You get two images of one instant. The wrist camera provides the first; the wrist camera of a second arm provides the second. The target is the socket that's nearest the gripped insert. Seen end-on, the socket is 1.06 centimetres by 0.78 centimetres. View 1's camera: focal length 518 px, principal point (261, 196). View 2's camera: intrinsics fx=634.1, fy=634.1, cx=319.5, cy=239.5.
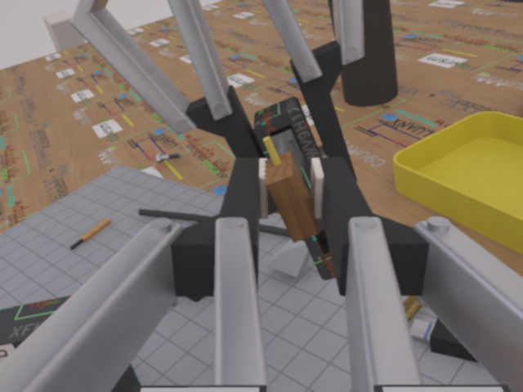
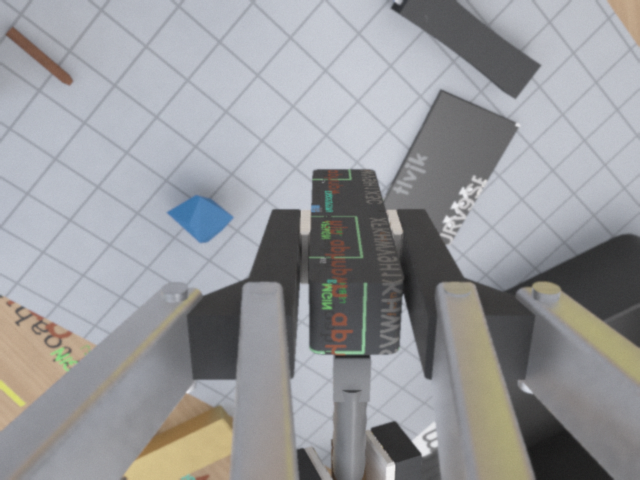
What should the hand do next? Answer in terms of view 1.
It's lined up and straight, so slide it straight in.
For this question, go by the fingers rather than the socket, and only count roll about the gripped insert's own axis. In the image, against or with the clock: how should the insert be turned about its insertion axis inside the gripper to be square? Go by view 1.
with the clock
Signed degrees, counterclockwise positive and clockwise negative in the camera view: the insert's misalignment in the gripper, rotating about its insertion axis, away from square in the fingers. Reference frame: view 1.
23°
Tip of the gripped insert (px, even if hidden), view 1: (286, 145)
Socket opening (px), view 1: (285, 142)
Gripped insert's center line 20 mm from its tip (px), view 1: (288, 167)
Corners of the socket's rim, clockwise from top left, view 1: (269, 133), (290, 124), (301, 150), (281, 159)
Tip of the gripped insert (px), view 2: (351, 345)
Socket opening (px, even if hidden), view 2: (351, 328)
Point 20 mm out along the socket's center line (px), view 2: (349, 406)
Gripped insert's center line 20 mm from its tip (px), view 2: (349, 421)
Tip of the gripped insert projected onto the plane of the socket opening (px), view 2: (352, 328)
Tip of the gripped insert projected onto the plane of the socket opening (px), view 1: (285, 142)
